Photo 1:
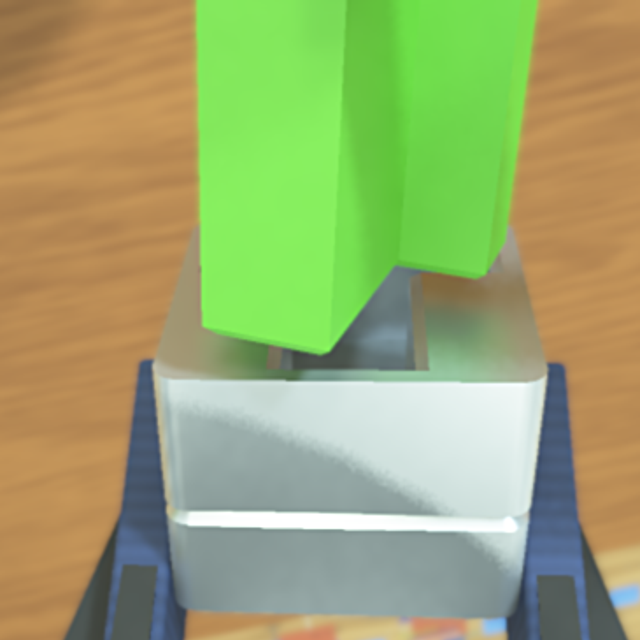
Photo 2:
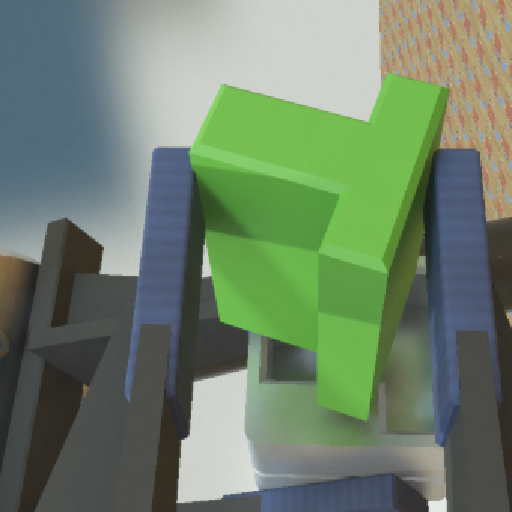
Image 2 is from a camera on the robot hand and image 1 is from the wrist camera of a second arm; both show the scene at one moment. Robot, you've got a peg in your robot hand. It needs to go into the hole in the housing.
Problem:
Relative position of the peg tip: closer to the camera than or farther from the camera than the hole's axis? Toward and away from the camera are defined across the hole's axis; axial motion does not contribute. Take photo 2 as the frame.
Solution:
farther
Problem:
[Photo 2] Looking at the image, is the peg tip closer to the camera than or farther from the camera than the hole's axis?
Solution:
farther
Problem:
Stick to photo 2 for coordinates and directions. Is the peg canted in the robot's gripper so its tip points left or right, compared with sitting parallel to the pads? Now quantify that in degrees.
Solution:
0°
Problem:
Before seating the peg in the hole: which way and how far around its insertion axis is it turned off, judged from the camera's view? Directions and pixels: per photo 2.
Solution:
clockwise 18°
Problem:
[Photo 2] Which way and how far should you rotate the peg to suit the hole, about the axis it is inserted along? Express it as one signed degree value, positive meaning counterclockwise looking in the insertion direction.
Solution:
+18°
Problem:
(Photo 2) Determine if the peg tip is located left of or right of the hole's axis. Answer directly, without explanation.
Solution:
left
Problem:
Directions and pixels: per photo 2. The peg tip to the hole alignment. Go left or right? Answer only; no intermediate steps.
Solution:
right
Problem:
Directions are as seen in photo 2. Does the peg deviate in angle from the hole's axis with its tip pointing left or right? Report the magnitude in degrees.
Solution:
1° left
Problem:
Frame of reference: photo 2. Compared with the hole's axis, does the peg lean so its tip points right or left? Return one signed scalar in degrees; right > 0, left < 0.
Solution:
-1
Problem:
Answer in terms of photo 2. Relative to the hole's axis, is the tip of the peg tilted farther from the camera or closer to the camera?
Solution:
farther
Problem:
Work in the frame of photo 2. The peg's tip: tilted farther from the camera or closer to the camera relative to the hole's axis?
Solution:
farther
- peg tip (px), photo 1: (321, 283)
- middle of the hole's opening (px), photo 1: (349, 290)
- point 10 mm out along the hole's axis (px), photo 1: (350, 177)
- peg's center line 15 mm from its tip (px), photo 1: (329, 92)
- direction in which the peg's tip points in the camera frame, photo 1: [0.00, 0.83, 0.56]
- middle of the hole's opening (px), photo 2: (352, 345)
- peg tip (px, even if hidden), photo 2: (311, 319)
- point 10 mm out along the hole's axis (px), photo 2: (353, 313)
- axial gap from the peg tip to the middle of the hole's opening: 3.6 mm
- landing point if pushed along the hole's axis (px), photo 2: (311, 331)
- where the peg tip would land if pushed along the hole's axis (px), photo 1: (321, 323)
